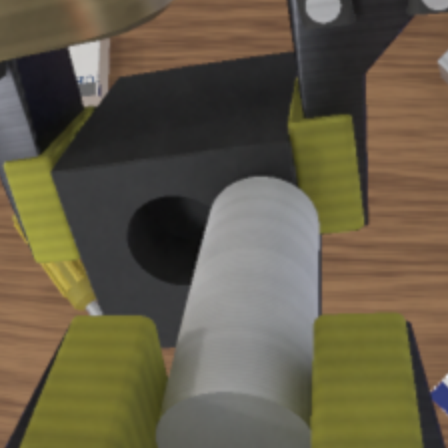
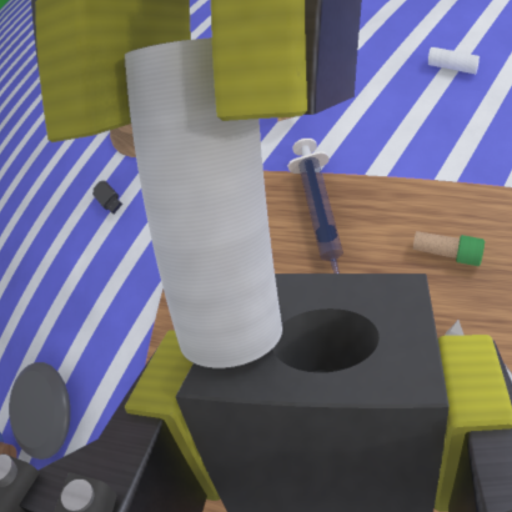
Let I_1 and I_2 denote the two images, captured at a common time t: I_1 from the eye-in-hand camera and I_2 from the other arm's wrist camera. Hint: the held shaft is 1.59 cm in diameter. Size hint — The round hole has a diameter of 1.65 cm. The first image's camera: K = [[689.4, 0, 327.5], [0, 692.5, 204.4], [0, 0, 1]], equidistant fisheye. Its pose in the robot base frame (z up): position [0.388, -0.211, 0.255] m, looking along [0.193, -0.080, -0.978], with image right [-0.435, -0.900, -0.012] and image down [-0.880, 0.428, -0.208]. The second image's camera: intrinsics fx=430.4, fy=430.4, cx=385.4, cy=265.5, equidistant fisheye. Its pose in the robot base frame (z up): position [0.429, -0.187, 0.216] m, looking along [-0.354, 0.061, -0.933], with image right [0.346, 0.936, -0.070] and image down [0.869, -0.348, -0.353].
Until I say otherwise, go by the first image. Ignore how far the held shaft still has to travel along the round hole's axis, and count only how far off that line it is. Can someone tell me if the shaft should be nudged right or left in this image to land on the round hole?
It should be nudged left.
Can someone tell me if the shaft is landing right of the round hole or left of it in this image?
It's landing right of it.
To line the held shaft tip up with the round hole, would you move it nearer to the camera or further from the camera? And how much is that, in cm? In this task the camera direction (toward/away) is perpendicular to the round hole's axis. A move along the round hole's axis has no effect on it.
Further, 0.80 cm
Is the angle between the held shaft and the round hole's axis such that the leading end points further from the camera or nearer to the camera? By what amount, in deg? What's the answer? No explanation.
0.0 degrees
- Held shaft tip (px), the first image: (263,225)
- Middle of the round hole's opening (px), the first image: (178,242)
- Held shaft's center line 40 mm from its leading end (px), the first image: (235,443)
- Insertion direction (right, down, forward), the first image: [0.00, -0.51, 0.86]
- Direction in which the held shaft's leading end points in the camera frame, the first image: [0.00, -0.51, 0.86]
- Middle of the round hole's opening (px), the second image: (325,337)
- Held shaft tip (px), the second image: (230,333)
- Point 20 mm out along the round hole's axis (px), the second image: (315,212)
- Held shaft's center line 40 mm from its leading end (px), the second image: (190,49)
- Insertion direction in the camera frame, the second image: [0.00, 0.89, 0.45]
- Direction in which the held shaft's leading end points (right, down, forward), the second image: [0.00, 0.89, 0.45]
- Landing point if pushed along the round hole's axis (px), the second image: (233,345)
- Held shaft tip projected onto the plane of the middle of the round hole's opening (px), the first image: (264,217)
